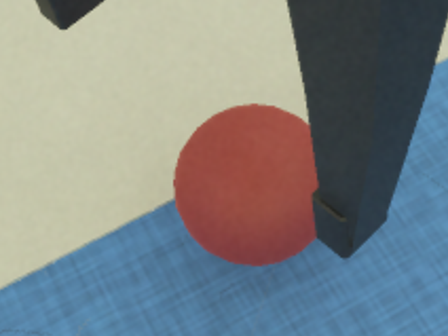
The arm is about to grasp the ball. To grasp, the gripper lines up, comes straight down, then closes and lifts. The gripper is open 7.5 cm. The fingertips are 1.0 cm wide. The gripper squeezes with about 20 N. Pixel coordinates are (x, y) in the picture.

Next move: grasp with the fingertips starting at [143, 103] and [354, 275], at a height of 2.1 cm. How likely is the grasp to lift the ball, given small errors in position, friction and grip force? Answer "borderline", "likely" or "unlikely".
likely
